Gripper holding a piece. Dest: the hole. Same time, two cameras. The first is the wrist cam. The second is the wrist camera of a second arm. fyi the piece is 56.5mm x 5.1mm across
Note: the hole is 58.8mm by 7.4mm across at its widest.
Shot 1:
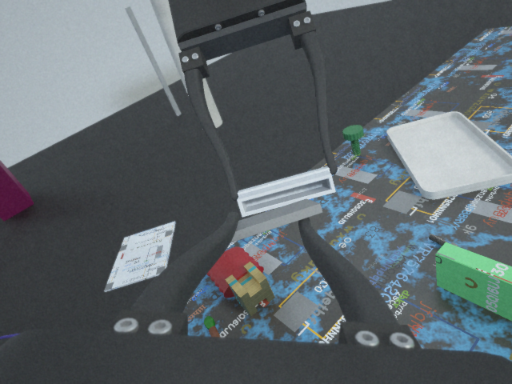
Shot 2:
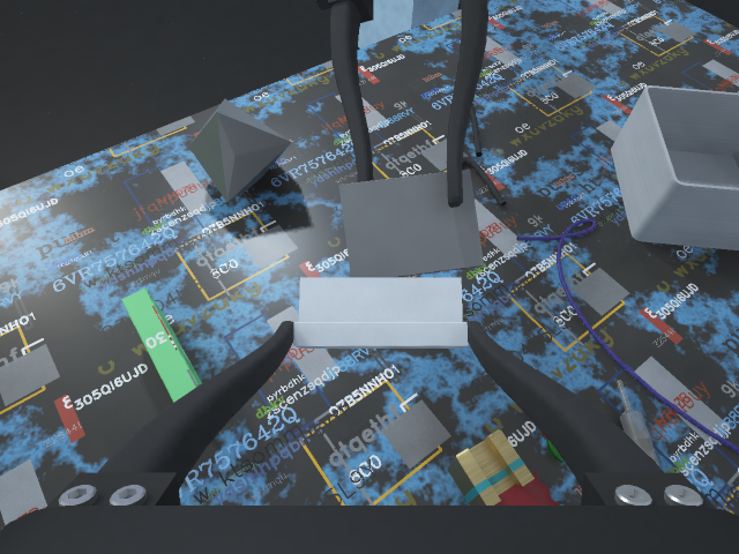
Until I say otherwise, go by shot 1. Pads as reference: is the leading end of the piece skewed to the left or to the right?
Left
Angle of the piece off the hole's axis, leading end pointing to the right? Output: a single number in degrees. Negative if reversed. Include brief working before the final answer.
Leading end at [266, 215]
30 mm back along its center line: [269, 221]
If it were straight, that would be at [264, 229]
The difference has a component of 5.0 px to the right
At about 1.77 px/mm, that's 5.0 / 1.77 = 2.8 mm
Its rear end leans asin(2.8 / 30) = 5° that way, so its leading end points to the left
Answer: -5
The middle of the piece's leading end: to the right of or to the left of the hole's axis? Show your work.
Leading end at [266, 215], hole at [285, 195]
Gap along the axis ≈ 4.2 mm
Pushed straight in, it lands at [266, 214]
Its miss has a component of 19.3 px to the left
Scale that way ≈ 1.52 px/mm
Offset = 19.3 / 1.52 = 12.7 mm
Answer: Left
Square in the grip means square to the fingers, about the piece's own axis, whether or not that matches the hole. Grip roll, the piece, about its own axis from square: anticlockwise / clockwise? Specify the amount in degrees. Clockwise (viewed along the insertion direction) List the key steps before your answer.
Across its leading end, its midline runs from [225, 229] to [307, 202]
Square in the fingers, that would run from [222, 213] to [309, 217]
So it's rolled about 21° anticlockwise
Answer: Anticlockwise, 21°
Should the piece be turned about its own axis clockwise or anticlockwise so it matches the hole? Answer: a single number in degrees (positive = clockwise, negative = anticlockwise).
2
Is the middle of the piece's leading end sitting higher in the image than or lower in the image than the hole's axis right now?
Lower
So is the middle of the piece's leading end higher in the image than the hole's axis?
No
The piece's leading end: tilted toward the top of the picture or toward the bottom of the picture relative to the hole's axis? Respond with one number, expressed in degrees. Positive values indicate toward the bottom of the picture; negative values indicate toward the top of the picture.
9
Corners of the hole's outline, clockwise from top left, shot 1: [241, 202], [328, 178], [331, 189], [244, 212]
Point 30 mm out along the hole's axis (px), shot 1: [287, 206]
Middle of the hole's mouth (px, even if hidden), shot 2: [380, 280]
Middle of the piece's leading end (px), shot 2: [417, 274]
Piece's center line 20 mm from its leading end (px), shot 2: [411, 228]
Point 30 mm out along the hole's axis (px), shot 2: [380, 210]
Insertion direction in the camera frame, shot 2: [0.00, 0.98, -0.18]
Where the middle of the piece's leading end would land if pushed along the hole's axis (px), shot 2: [417, 284]
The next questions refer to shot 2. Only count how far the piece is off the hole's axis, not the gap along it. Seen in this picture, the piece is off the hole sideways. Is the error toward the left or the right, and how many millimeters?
Toward the right, 15.3 mm
